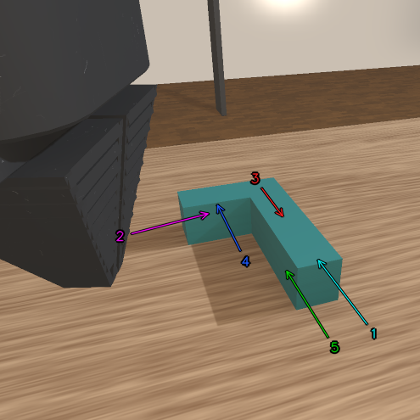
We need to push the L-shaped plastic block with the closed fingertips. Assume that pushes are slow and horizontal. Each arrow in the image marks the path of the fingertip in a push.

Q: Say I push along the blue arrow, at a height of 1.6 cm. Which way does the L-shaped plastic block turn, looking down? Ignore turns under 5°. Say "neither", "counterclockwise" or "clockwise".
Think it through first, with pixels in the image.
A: The push goes from (240, 250) to (217, 205).
In the image, it goes mostly up.
The center of mass is at (262, 227). Projected to the push's height, it's at (262, 219).
The push's line passes left of the center of mass.
Pushing up, left of the center of mass, turns it clockwise.
Answer: clockwise
